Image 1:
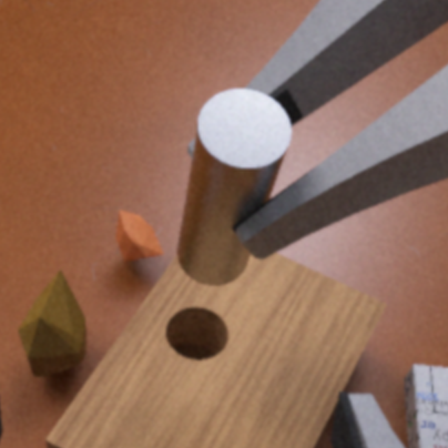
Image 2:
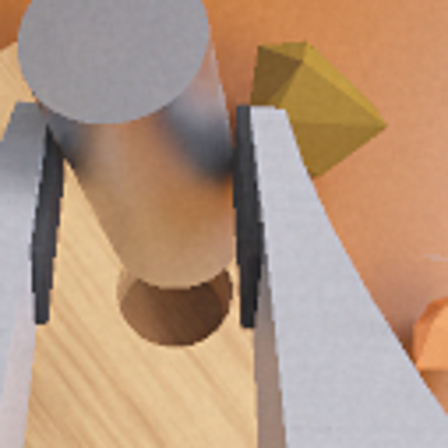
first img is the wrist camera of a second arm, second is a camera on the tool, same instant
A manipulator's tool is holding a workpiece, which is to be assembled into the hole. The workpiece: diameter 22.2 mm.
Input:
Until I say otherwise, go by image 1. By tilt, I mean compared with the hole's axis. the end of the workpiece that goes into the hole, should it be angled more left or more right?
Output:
right

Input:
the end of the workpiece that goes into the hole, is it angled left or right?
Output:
left

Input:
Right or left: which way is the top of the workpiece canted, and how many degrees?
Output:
Right, 2 degrees

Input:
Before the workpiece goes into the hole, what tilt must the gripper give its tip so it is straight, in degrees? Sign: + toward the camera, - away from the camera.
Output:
+9°

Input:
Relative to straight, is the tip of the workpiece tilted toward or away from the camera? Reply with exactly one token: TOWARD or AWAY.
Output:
AWAY

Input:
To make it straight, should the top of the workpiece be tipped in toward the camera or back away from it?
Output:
It should be tipped 9 degrees back away from the camera.
